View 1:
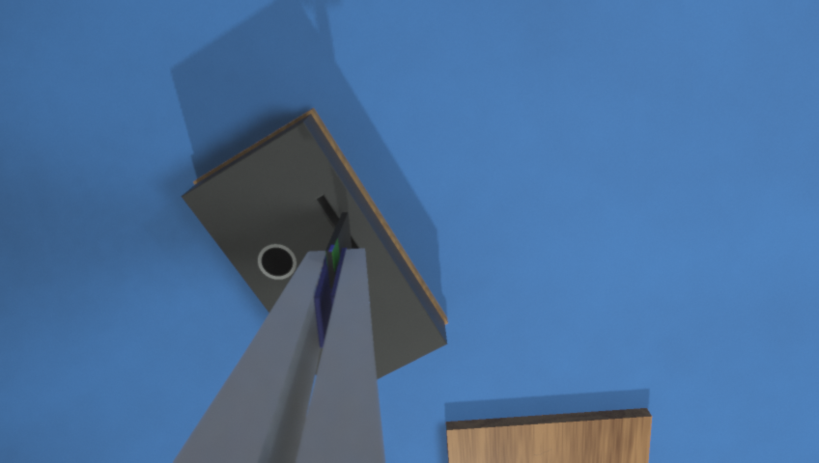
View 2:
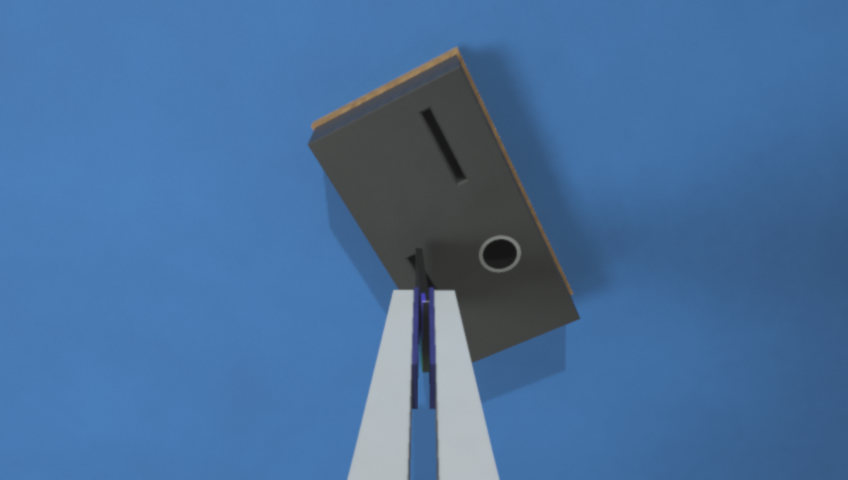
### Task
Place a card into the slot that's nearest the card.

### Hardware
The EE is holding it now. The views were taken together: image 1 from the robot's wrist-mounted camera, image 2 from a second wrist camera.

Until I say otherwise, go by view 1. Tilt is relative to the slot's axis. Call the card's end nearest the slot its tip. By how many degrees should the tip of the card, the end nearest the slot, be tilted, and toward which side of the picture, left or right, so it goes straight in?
2° to the left
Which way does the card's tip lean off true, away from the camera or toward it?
Toward
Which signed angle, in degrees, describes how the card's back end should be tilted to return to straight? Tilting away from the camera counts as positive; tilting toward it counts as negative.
-2°
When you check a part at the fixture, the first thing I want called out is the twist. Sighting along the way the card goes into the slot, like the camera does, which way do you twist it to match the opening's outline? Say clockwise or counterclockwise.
counterclockwise
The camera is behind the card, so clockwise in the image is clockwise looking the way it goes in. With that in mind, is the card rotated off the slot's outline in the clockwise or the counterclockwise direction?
It's rotated off in the clockwise direction.
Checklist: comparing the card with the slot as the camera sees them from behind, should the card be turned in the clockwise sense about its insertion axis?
No
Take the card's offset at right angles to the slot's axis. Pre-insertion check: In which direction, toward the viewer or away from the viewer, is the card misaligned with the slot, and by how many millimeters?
Away from the viewer, 3.6 mm
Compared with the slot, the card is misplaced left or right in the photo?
Right
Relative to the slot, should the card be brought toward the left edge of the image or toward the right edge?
It should be brought toward the left edge.
